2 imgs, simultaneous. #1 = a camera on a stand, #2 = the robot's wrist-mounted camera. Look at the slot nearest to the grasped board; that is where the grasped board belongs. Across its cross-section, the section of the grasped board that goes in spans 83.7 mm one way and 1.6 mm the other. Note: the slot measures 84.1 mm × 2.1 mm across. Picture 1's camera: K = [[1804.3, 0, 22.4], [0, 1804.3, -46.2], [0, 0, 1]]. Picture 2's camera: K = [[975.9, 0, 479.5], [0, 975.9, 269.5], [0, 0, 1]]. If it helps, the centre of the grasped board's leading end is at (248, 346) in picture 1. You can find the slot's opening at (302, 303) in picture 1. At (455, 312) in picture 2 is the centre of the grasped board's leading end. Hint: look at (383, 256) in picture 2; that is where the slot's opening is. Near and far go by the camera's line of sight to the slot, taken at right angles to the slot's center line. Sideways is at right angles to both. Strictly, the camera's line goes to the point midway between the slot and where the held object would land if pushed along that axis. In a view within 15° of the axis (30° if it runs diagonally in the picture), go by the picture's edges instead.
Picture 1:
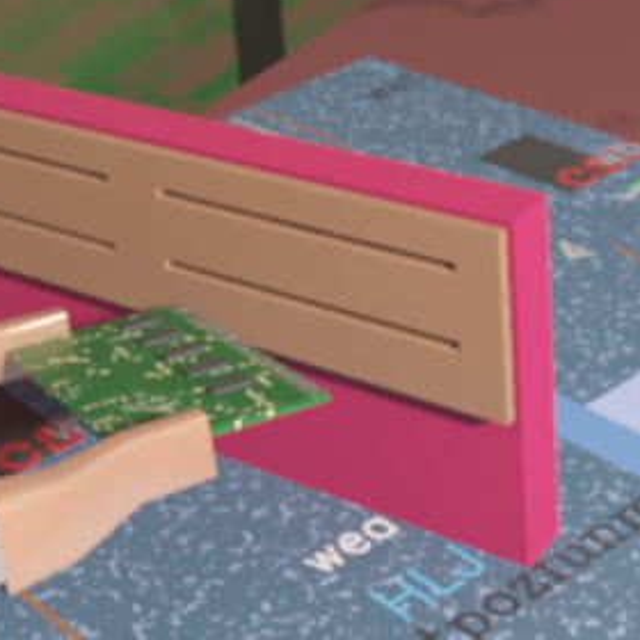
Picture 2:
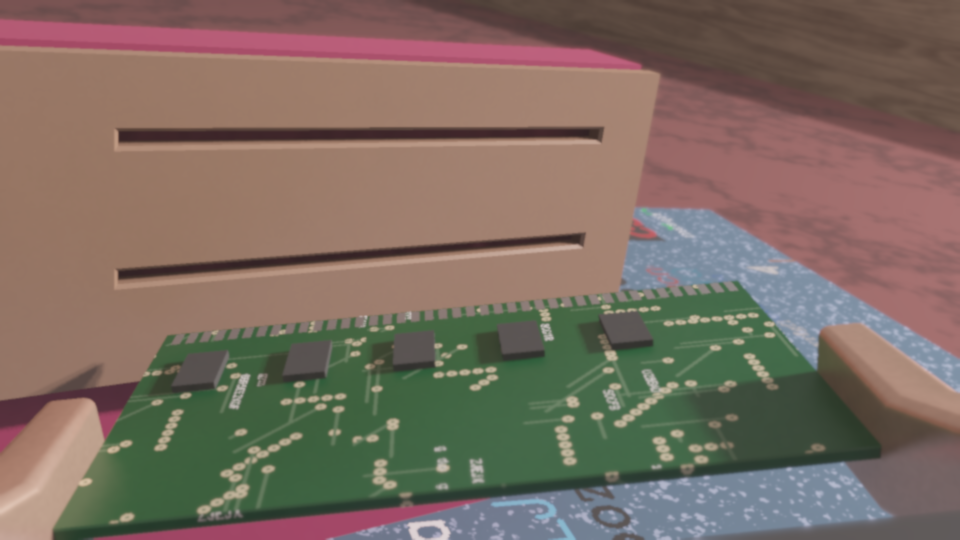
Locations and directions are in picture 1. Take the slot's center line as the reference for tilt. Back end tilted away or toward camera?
away
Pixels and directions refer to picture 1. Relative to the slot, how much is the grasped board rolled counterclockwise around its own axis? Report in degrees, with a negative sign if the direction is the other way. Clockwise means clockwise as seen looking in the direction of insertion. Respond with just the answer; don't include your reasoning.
12
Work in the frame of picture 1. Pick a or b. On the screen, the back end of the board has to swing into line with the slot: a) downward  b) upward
a
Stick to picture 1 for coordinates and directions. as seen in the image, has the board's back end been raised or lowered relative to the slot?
it's been raised.
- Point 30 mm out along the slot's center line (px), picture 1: (231, 359)
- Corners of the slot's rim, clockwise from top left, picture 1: (170, 261), (451, 342), (451, 350), (171, 268)
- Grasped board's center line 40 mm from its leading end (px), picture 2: (468, 453)
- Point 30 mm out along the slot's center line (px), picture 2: (479, 330)
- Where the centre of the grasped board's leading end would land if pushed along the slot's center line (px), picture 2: (383, 256)
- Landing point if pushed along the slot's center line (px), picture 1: (302, 303)
